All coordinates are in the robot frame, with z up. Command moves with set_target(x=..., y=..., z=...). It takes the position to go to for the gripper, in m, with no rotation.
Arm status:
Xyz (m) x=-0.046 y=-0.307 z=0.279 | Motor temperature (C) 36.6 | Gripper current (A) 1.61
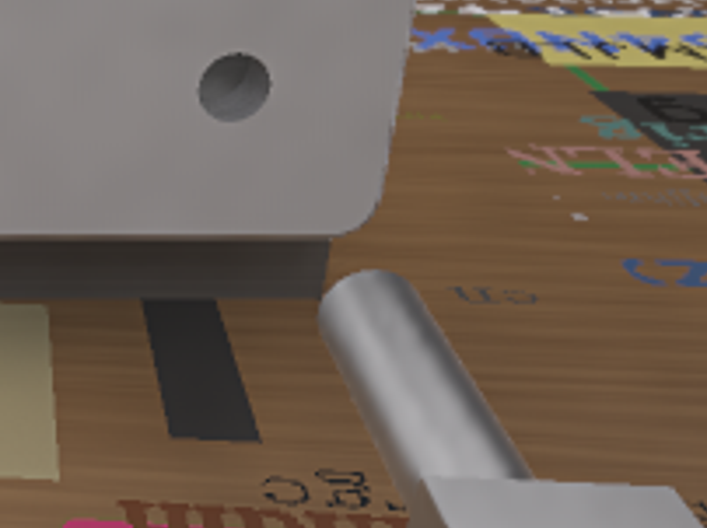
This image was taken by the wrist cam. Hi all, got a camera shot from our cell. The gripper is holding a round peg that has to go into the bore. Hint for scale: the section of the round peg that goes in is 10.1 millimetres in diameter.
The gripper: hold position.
set_target(x=-0.046, y=-0.307, z=0.279)
